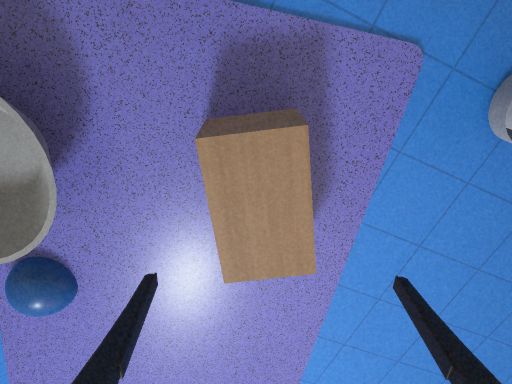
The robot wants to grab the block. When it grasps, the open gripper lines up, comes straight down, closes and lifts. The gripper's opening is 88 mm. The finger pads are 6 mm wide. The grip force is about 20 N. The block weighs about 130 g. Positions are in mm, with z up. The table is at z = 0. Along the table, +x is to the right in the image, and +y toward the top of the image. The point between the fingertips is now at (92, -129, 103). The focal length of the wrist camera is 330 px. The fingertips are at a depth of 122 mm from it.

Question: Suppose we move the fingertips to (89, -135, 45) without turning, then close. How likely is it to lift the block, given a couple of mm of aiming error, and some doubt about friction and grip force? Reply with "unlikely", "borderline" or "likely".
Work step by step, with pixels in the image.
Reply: Open fingertips: (180, 216) and (344, 219)
Their height above the table: 45 mm
Way in: clear.
Between the pads: nothing. They close 2 mm short of it.
Answer: unlikely

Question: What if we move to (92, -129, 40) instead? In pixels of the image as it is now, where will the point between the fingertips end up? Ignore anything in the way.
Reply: (268, 203)

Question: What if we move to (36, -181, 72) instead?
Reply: (161, 321)
